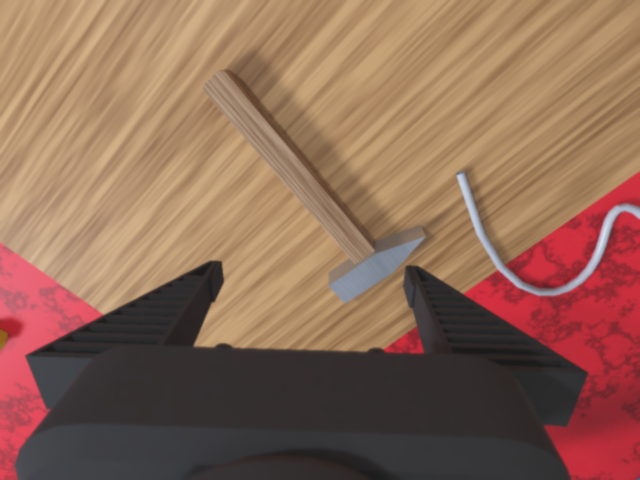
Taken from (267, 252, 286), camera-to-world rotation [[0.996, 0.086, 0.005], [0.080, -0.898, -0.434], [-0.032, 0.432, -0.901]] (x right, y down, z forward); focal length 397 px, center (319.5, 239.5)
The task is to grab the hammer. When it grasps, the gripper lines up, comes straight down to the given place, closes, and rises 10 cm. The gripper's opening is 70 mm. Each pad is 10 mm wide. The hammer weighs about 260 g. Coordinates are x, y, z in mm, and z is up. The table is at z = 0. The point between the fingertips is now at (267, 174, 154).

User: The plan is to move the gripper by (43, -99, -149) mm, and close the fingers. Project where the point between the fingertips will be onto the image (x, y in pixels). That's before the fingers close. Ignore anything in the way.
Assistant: (364, 289)

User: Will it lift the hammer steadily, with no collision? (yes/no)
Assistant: no

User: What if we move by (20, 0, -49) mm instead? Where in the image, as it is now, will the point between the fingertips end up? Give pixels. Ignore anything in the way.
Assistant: (357, 227)

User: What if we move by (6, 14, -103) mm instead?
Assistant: (332, 167)

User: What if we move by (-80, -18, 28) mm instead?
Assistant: (72, 340)

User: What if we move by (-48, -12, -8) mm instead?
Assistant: (197, 277)

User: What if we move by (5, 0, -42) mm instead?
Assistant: (328, 230)

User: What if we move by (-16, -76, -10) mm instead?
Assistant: (271, 393)

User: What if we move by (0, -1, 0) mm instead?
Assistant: (313, 275)

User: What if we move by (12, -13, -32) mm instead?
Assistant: (340, 264)
